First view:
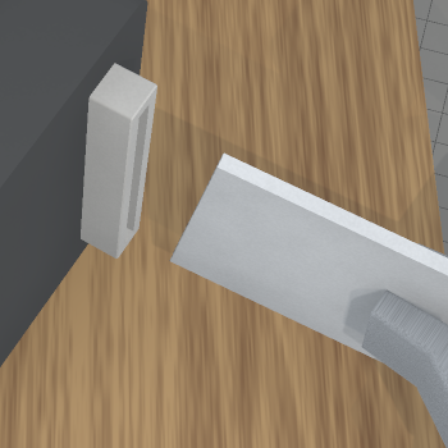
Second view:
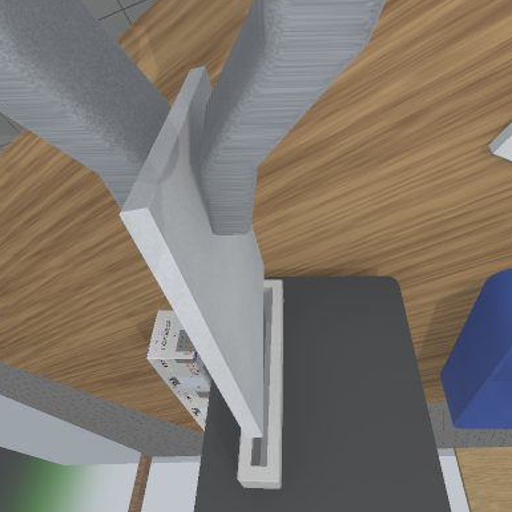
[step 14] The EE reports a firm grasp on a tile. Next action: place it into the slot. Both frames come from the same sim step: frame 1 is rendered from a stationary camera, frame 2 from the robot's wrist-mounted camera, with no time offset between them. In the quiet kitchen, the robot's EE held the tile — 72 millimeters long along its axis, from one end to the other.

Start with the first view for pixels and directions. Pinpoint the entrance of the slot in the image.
(136,178)

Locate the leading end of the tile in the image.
(194,210)

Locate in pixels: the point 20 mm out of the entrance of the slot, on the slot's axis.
(204,215)

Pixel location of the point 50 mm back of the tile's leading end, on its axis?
(374,295)

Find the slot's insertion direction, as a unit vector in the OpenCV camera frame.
[-0.84, -0.48, 0.26]

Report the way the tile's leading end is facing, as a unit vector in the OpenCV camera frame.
[-0.90, -0.43, 0.08]

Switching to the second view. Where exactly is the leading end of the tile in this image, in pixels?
(257,334)

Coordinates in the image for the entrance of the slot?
(263,362)

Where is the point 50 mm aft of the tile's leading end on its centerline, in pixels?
(209,206)

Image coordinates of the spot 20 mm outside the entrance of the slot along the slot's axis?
(258,335)

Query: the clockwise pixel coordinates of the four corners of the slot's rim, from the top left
(261,286), (272,286), (266,466), (250,466)

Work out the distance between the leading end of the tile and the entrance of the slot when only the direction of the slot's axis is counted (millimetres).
17.0 mm

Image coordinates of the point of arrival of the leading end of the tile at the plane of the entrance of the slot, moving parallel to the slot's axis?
(261,357)

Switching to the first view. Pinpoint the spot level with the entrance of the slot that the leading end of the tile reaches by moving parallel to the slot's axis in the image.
(137,180)

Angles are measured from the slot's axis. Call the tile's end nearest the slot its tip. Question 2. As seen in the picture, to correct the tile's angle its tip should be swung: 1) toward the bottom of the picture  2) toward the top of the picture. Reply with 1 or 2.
2

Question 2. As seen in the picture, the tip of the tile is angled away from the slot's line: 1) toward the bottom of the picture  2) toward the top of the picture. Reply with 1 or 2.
1

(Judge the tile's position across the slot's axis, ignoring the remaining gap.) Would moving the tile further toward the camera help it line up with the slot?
Yes

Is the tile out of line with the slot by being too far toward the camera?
No

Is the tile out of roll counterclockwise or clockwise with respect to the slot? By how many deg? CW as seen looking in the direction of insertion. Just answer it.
counterclockwise, 4°

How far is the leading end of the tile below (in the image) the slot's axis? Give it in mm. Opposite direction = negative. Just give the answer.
0.2

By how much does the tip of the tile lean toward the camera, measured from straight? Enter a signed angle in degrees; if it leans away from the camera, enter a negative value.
11°

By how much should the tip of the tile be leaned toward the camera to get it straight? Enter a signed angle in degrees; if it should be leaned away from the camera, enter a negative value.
-11°

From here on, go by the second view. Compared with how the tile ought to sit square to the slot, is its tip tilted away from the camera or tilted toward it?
Toward it

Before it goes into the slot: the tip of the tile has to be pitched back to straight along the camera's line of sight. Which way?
Away from the lens
